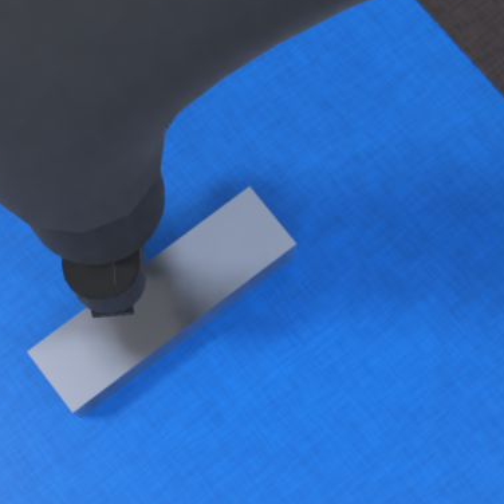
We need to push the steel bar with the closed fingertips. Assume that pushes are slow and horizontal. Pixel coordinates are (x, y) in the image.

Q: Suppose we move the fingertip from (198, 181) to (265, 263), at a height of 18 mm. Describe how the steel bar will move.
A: It slides, and turns clockwise by about 25° (seen from above).
